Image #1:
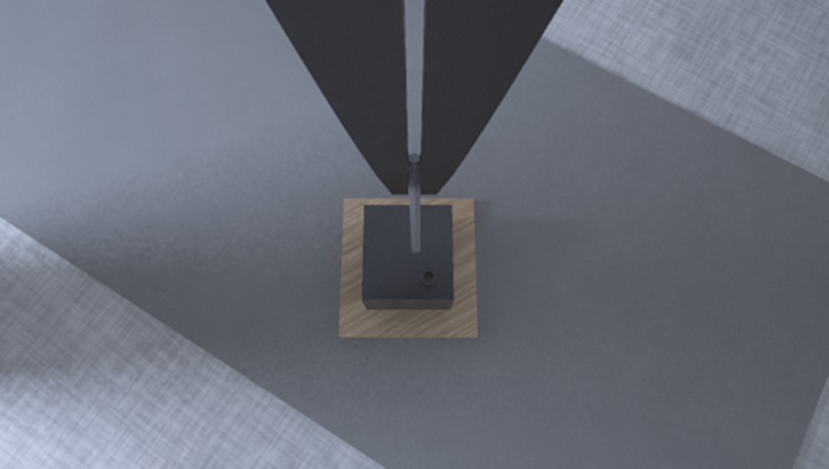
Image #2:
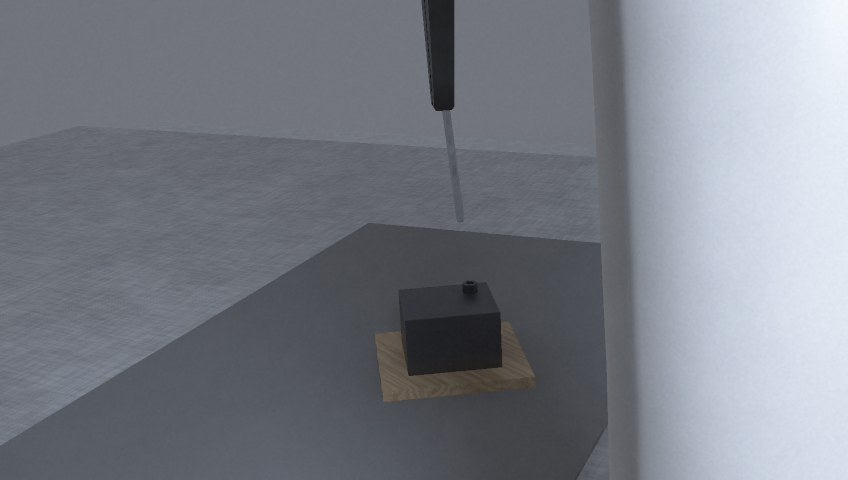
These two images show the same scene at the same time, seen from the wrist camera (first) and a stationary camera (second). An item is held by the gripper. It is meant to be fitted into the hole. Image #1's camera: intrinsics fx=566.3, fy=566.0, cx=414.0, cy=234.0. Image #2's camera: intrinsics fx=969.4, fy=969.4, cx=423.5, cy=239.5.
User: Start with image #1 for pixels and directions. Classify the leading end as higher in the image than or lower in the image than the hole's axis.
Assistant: Higher
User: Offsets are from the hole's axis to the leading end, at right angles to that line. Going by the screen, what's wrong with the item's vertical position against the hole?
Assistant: It's high
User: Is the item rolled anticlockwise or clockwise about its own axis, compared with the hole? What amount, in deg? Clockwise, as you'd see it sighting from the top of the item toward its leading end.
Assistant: Hard to tell from this view: probably between 4° clockwise and 24° anticlockwise. A closer look or another angle would help.
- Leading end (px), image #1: (415, 248)
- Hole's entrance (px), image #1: (428, 276)
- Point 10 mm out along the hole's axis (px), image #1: (429, 272)
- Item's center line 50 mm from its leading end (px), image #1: (415, 203)
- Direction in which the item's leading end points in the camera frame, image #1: [0.01, 0.35, 0.94]
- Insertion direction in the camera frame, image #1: [0.00, 0.27, 0.96]
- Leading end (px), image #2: (460, 221)
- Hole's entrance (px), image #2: (469, 282)
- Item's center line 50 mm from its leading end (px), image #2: (449, 134)
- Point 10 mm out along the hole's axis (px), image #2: (469, 266)
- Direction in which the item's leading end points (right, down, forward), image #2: [0.14, 0.94, 0.32]
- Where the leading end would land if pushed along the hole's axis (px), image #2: (463, 287)
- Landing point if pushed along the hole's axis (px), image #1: (415, 267)
